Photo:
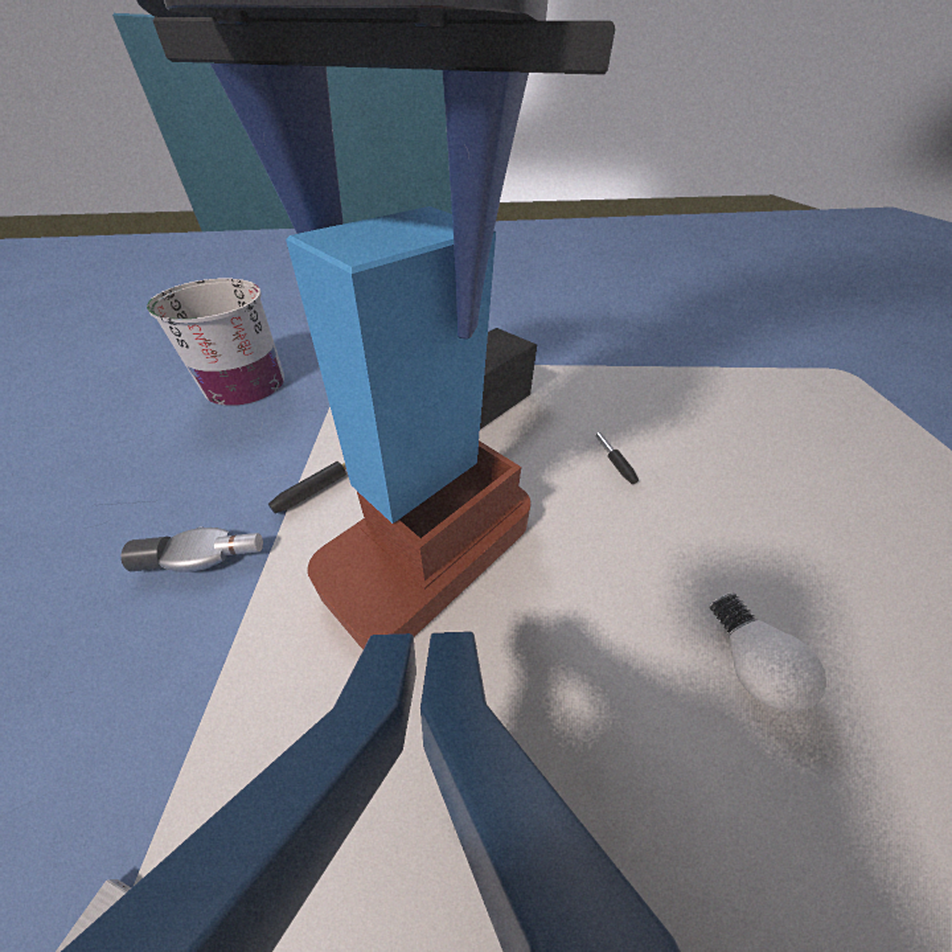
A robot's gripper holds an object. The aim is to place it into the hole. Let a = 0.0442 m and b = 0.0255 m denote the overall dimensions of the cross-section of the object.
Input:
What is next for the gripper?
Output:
Shift the object 0.0101 m right and 0.0027 m to the near side. Then guide it straight in.

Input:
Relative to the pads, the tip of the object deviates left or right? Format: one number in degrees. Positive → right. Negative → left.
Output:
-2

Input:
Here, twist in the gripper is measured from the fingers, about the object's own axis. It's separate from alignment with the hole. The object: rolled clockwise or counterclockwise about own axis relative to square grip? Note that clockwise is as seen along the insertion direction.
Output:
clockwise

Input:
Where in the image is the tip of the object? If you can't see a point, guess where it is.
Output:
[416, 475]

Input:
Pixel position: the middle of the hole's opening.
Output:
[442, 479]

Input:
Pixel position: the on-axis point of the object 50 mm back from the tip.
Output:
[407, 366]

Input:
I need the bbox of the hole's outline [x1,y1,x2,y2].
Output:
[366, 433, 512, 538]

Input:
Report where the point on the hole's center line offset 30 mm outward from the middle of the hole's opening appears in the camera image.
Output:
[438, 419]

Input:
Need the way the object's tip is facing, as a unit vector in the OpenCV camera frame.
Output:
[-0.06, 0.68, 0.73]

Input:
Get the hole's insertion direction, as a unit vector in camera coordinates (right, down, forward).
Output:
[-0.02, 0.70, 0.72]

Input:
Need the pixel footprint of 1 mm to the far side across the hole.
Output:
1.8

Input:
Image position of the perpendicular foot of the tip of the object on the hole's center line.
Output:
[442, 477]

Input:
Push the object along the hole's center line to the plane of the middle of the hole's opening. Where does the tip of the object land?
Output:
[416, 476]

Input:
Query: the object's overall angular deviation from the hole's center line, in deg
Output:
3 degrees
